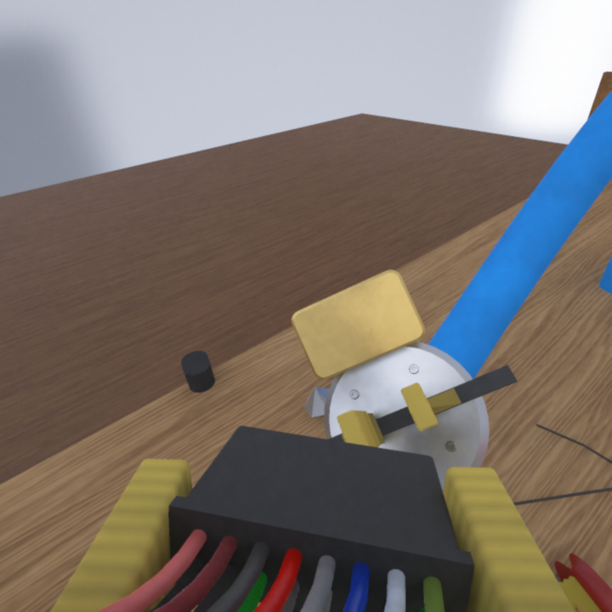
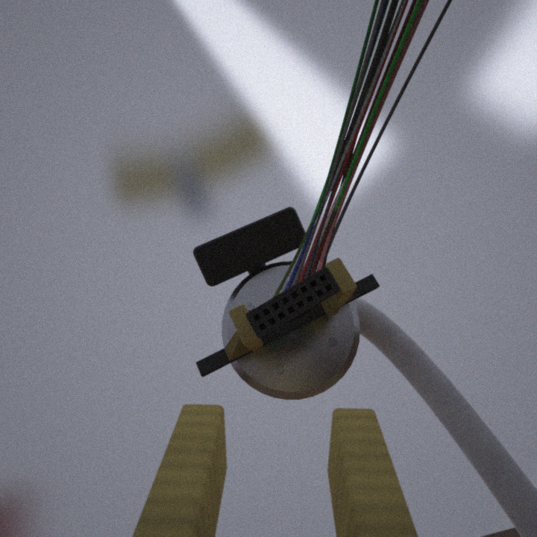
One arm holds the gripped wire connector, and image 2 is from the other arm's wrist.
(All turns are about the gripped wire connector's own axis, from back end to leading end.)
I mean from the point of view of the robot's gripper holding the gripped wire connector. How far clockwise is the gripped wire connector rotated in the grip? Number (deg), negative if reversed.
4
